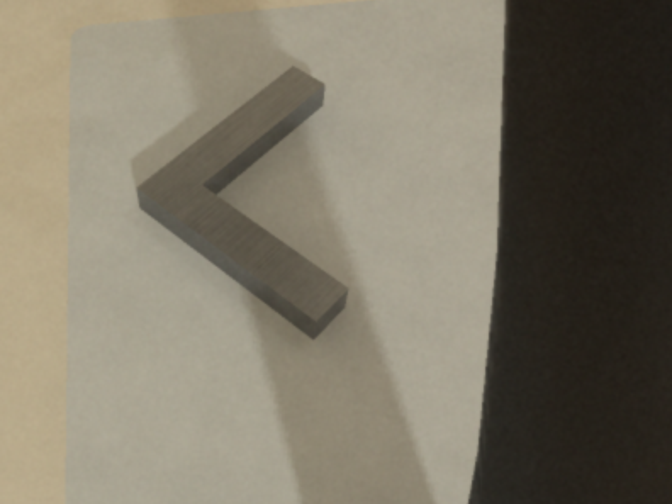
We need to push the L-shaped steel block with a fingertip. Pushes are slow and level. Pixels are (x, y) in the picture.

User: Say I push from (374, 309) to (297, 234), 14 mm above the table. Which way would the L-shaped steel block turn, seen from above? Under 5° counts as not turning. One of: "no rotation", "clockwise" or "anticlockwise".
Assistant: no rotation
